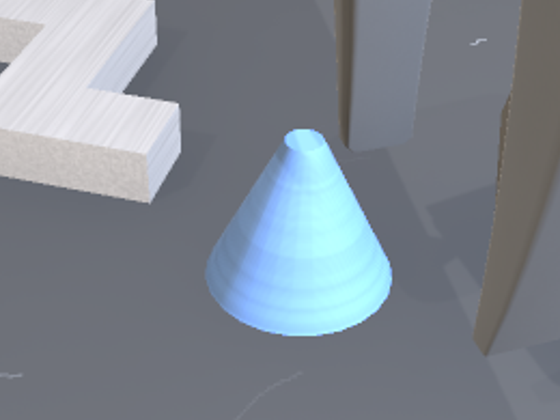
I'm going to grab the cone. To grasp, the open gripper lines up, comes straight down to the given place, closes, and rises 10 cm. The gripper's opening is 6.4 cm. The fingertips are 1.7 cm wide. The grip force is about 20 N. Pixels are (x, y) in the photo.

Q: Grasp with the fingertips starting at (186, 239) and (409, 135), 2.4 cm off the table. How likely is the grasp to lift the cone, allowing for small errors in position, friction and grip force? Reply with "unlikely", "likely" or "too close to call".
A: likely
